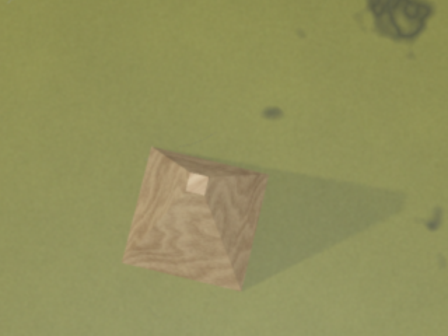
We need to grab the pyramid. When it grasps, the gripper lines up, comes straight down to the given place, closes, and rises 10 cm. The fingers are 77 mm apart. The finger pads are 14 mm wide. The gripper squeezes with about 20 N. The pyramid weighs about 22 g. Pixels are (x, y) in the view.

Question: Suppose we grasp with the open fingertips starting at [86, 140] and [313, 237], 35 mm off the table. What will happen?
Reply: It's held firmly, and lifts cleanly.
